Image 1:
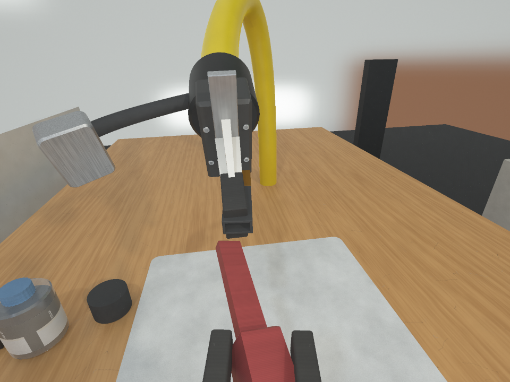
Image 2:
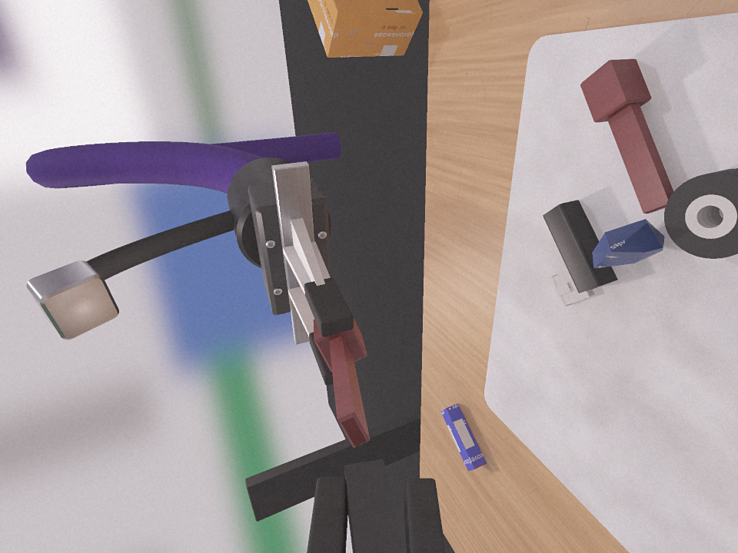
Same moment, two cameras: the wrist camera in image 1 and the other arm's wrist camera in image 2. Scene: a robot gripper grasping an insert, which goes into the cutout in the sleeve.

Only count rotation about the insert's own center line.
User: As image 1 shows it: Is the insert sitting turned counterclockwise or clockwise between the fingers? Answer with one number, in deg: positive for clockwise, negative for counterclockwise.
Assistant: 22

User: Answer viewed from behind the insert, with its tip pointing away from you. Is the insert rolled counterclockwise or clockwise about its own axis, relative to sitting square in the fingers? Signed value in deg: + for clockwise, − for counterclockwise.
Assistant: 22

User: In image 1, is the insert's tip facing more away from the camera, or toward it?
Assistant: Away
